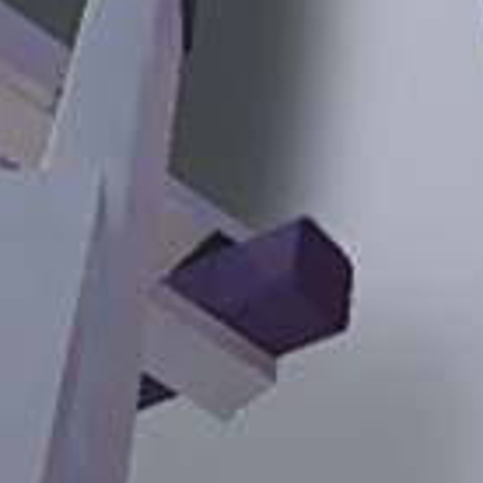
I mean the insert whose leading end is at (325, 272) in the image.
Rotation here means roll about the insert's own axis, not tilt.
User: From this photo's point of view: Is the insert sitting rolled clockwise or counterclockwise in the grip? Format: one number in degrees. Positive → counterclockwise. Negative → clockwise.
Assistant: 3
